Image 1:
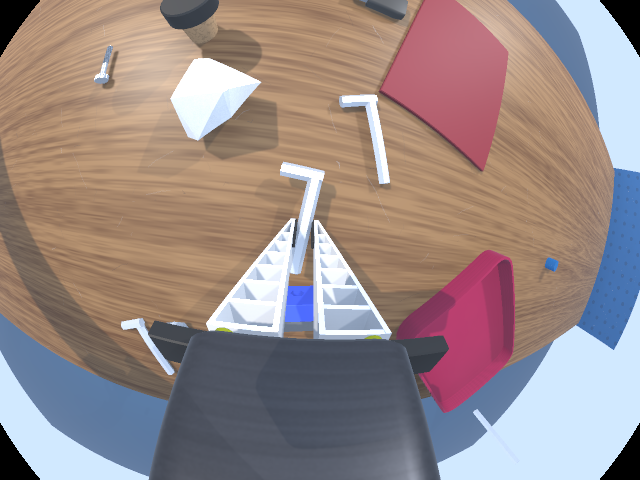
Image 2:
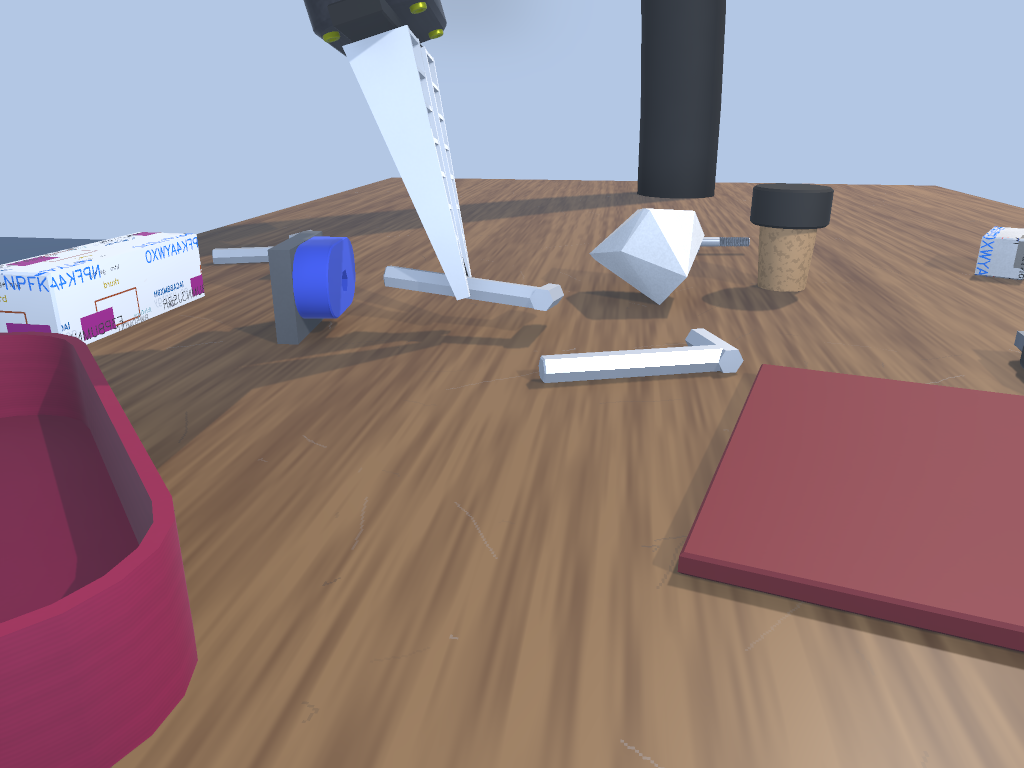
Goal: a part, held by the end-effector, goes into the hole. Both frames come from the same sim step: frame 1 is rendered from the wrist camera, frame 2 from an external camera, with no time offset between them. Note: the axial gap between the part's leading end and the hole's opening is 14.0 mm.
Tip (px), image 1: (293, 272)
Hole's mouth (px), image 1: (297, 293)
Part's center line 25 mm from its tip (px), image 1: (303, 229)
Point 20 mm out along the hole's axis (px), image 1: (297, 261)
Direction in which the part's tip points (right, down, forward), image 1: [-0.23, 0.97, 0.12]
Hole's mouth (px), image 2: (344, 281)
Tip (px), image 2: (386, 275)
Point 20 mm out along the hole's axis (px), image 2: (403, 282)
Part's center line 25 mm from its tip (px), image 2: (457, 286)
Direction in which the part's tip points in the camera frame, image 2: [-0.97, -0.16, 0.18]
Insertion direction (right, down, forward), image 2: [-1.00, -0.01, 0.03]
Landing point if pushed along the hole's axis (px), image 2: (346, 275)
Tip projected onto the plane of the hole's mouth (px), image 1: (293, 294)
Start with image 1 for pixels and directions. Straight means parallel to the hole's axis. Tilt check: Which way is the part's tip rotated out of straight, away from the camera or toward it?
The tip is rotated 6° toward the camera.
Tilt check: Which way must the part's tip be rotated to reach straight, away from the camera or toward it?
The tip must be rotated 6° away from the camera.
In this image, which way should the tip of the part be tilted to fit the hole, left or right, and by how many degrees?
Right, 11 degrees
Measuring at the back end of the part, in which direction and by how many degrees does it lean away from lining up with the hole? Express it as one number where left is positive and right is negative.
-11°
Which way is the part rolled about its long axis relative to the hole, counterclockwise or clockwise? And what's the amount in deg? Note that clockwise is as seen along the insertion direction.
7° clockwise
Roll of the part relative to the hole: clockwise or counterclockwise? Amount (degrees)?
7° clockwise
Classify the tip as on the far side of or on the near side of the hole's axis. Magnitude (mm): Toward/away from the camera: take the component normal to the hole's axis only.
1.9 mm to the near side
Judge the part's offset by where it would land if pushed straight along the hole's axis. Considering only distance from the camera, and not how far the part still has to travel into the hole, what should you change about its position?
Move it farther from the camera
